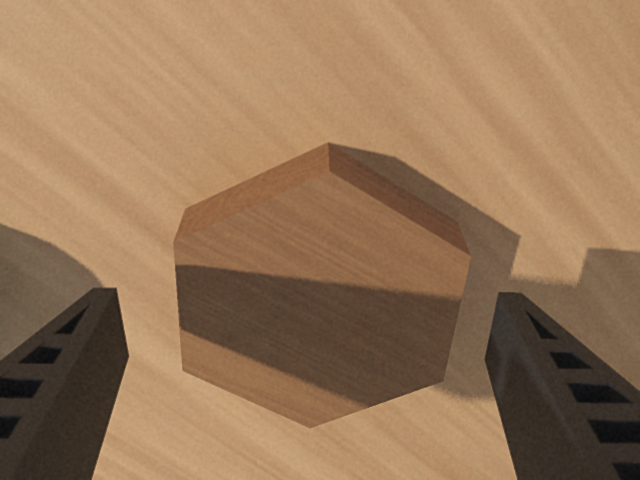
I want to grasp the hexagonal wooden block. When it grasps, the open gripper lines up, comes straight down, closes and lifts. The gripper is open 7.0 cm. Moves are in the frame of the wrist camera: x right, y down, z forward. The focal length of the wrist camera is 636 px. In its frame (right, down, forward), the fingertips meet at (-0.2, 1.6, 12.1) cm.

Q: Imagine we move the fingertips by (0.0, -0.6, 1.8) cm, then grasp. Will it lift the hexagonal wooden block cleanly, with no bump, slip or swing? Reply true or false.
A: true
